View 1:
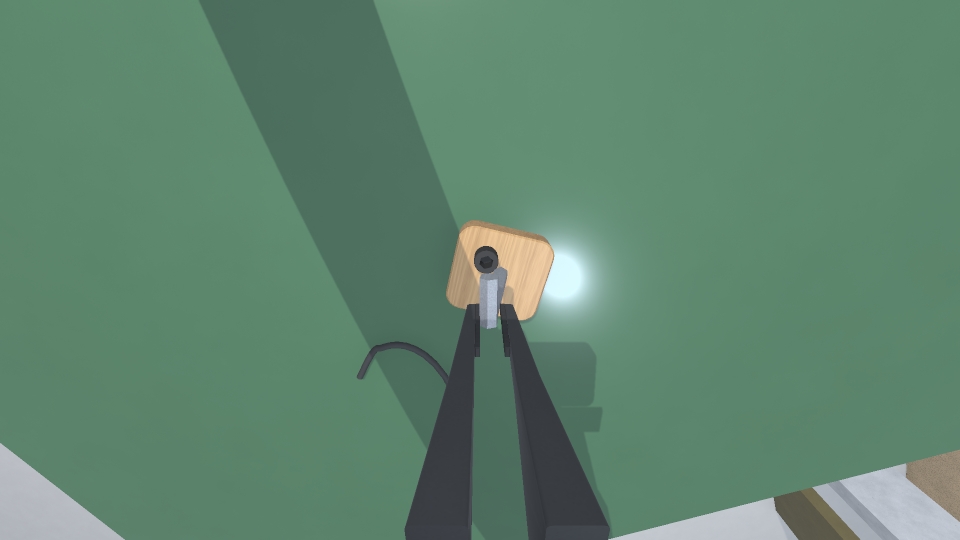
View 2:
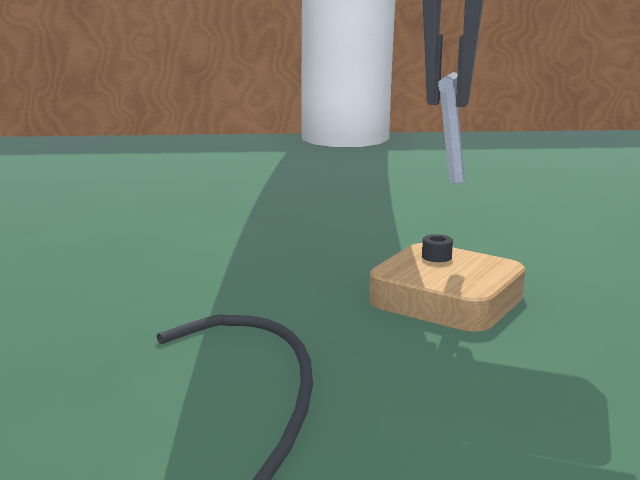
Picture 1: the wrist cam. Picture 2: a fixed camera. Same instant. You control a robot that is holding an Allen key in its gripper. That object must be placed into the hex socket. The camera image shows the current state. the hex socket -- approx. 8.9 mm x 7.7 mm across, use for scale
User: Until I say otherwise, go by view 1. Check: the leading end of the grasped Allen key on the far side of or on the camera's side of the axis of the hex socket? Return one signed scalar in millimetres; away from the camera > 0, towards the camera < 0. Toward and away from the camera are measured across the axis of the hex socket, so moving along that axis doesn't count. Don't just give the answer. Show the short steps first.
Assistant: View 1: tip at (500, 273), hex socket at (486, 262)
View 2: tip at (457, 182), hex socket at (437, 238)
Let g be the gap along the axis, d the offset away from view 1's camera, and s the offset to the right in view 1
s ≈ 7.7 mm
In view 1 it looks 6.1 mm out along the axis: 0.36 g + 0.93 d - 0.05 s = 6.1
In view 2 it looks 28.4 mm out along the axis: 0.94 g - 0.33 d - 0.03 s = 28.4
Solving: g = 29.0 mm, d = -4.2 mm
=> -4.2

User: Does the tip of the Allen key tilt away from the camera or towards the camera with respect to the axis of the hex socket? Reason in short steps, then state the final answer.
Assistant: Tip at (500, 273)
50 mm back along its center line: (488, 317)
If it were straight, that would be at (507, 321)
The difference has a component of 4.9 px towards the camera
At about 2.17 px/mm, that's 4.9 / 2.17 = 2.3 mm
Its tail end leans asin(2.3 / 50) = 3° that way, so its tip points away from the camera
=> Away

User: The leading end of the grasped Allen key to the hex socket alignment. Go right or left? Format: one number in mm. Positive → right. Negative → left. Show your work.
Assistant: Tip at (500, 273), hex socket at (486, 262)
Gap along the axis ≈ 28.9 mm
Pushed straight in, it lands at (498, 255)
Its miss has a component of 12.6 px right
Scale that way ≈ 1.63 px/mm
Offset = 12.6 / 1.63 = 7.7 mm
=> -7.7

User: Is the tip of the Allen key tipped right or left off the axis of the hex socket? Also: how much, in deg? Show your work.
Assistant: Tip at (500, 273)
50 mm back along its center line: (488, 317)
If it were straight, that would be at (507, 321)
The difference has a component of 19.3 px left
At about 2.49 px/mm, that's 19.3 / 2.49 = 7.8 mm
Its tail end leans asin(7.8 / 50) = 9° that way, so its tip points right
=> Right, 9 degrees
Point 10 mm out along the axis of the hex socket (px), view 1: (486, 268)
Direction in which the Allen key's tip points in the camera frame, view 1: [0.16, -0.35, 0.92]
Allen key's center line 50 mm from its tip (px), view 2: (447, 80)
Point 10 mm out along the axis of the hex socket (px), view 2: (438, 220)
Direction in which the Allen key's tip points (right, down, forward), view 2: [0.14, 0.96, 0.25]
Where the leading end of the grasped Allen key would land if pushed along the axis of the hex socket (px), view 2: (454, 237)

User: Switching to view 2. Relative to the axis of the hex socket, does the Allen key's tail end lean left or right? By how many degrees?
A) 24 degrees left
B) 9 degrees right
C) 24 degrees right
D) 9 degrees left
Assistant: D

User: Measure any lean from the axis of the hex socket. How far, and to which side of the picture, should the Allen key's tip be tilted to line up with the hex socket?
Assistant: 9° to the left

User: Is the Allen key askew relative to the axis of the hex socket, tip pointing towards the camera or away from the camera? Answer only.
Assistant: Towards
